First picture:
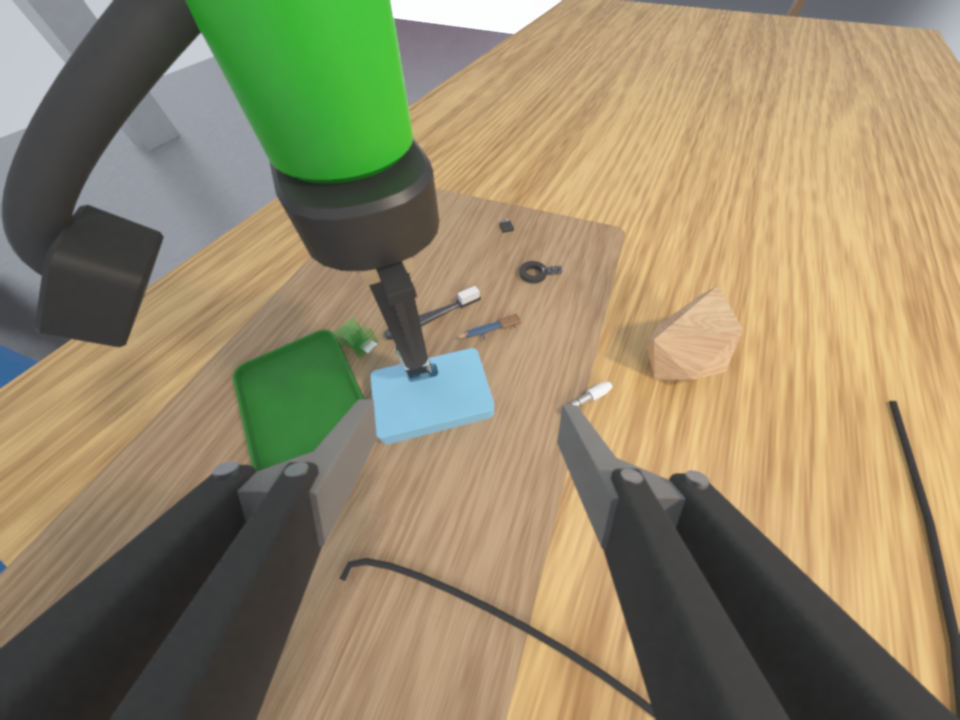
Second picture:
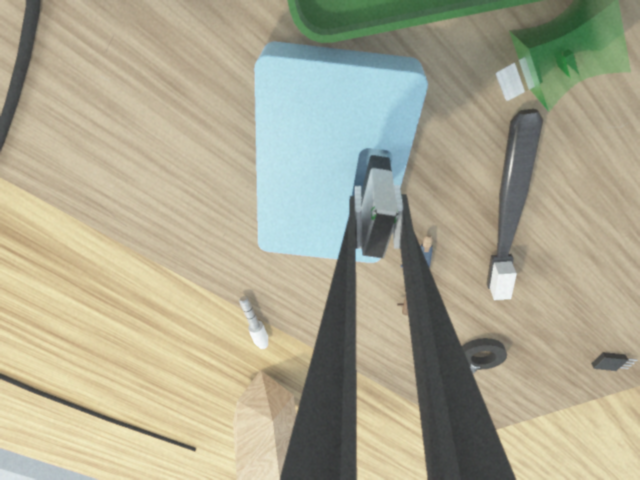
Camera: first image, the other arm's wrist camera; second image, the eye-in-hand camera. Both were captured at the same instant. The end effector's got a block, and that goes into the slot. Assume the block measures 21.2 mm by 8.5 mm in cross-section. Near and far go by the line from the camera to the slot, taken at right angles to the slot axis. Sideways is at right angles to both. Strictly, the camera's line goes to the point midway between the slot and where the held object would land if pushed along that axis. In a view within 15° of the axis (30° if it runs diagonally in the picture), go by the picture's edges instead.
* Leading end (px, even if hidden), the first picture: [419, 370]
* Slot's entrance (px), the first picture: [422, 372]
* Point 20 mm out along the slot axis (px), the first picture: [418, 360]
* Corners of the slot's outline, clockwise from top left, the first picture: [406, 369], [436, 362], [439, 375], [408, 382]
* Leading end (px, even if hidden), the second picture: [374, 177]
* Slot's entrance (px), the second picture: [371, 176]
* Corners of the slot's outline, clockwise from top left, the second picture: [360, 146], [394, 150], [381, 203], [350, 199]
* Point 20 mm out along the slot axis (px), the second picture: [373, 204]
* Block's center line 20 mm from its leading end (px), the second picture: [376, 203]
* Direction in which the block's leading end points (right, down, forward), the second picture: [0.07, -0.63, 0.77]
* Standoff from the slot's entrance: 0.3 cm
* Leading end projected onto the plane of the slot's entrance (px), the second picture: [374, 173]
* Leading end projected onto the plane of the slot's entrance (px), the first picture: [420, 372]
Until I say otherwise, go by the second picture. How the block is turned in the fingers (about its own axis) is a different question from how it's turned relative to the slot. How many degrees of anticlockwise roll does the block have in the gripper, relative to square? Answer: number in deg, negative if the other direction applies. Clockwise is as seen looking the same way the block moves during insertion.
-12
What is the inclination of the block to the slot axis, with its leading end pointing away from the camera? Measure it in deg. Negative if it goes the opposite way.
3
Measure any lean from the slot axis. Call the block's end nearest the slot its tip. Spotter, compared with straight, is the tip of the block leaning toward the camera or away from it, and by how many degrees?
Away from the camera, 3°
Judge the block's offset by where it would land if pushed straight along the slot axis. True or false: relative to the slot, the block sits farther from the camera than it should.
False
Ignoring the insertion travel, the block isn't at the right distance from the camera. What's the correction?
Move it farther from the camera.
